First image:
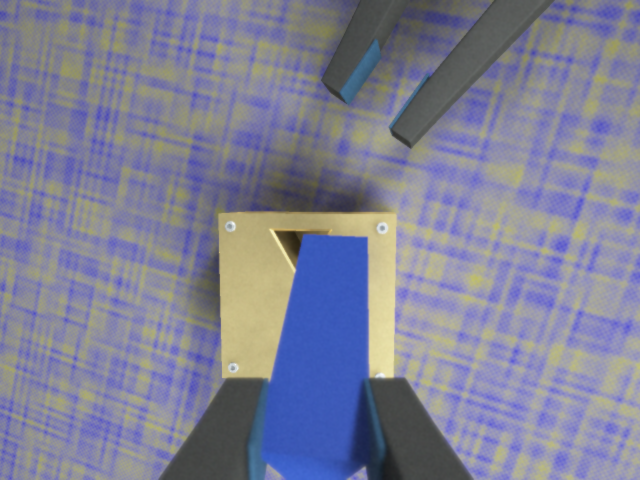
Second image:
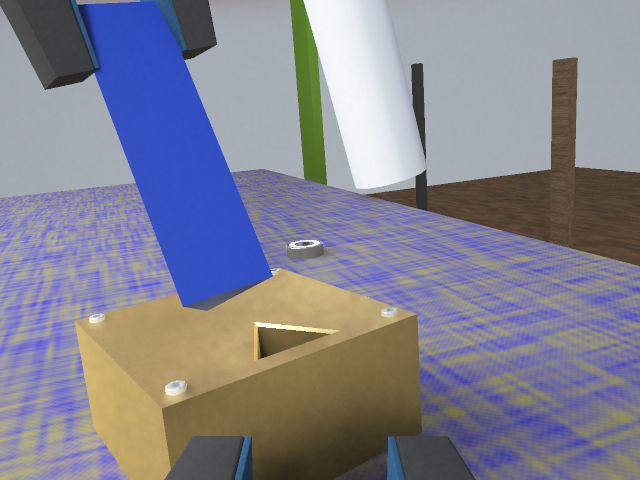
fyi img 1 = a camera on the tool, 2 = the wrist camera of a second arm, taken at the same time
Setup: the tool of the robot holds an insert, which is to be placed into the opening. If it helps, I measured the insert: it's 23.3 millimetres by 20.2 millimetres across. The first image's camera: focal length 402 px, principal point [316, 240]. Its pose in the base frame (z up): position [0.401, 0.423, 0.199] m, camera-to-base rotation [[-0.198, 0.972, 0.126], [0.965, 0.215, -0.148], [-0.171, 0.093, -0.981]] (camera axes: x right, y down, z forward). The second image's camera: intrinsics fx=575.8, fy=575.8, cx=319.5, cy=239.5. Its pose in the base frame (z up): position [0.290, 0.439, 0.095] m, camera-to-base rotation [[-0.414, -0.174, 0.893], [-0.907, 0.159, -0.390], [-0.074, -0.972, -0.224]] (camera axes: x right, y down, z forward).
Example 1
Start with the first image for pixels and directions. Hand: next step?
Tilt the insert's back end 3 deg left and 29 deg up in the image, pivoting on its tip. Turn it 3 deg counterclockwise, as seen from its back end. Shift the insert 16.5 mm left and 0.8 mm down in the image. Then guide it straight in.
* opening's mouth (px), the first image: [300, 247]
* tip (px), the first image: [335, 250]
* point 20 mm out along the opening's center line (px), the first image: [289, 253]
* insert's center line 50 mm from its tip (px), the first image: [324, 359]
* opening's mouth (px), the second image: [283, 336]
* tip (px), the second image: [221, 298]
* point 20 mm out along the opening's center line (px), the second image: [276, 264]
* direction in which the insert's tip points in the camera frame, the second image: [0.39, 0.91, -0.16]
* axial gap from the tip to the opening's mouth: 15.3 mm
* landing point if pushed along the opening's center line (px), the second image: [228, 356]
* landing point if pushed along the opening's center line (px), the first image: [340, 246]
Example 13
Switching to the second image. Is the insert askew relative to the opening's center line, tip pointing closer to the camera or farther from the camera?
closer
